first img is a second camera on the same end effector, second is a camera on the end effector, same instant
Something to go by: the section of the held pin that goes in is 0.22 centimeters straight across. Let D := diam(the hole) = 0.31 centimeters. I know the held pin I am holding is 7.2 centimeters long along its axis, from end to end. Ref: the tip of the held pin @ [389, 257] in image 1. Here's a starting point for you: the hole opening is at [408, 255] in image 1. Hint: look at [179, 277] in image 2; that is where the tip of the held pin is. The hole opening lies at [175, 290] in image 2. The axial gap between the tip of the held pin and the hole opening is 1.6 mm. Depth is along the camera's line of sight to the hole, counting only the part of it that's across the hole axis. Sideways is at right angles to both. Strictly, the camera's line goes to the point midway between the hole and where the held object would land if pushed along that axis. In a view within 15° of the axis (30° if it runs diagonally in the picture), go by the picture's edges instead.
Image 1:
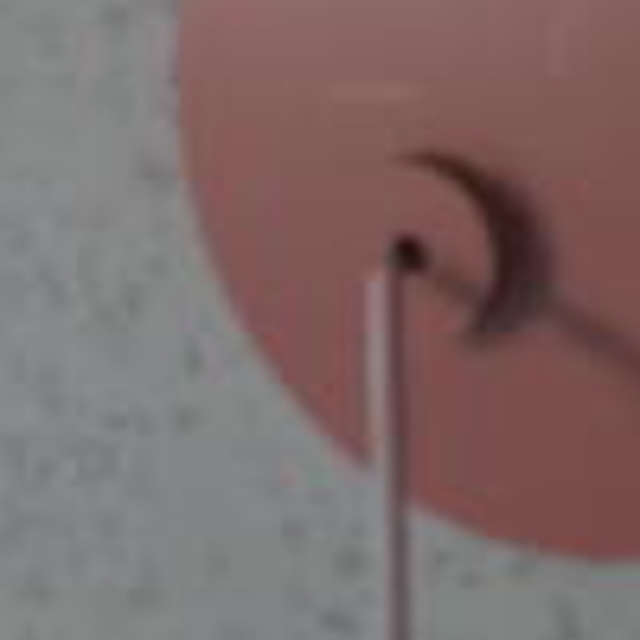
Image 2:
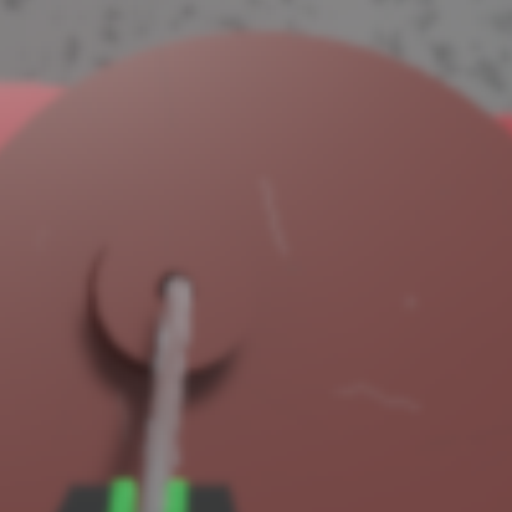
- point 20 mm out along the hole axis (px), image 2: [228, 242]
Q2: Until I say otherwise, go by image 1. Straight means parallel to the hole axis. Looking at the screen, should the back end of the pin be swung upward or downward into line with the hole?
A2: upward
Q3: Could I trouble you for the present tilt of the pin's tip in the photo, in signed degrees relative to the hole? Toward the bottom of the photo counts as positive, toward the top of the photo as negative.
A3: -29°
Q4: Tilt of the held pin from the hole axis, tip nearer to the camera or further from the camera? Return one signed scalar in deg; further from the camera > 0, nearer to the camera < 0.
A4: 19
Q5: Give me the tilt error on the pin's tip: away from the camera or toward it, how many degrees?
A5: Away from the camera, 19°
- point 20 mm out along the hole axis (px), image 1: [271, 318]
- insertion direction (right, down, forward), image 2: [-0.25, 0.16, 0.95]
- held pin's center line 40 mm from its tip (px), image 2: [160, 465]
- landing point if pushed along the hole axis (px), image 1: [399, 252]
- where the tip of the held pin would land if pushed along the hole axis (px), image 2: [175, 281]
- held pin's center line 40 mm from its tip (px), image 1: [392, 586]
